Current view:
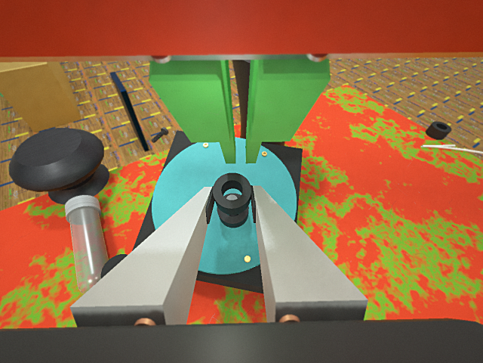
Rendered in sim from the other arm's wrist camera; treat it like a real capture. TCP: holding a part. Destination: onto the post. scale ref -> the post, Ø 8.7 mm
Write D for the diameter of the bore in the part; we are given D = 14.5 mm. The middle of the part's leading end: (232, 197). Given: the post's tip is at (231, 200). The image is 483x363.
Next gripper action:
It's lined up and straight, so push it straight on.
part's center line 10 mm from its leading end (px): (232, 192)
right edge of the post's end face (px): (237, 199)
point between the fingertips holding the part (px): (232, 192)
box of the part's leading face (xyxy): [215, 181, 250, 214]
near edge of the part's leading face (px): (235, 214)
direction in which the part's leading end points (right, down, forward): [0.00, 0.41, 0.91]
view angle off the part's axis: 20°
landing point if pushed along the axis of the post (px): (232, 198)
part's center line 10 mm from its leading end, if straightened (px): (232, 192)
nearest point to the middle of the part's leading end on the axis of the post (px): (231, 199)
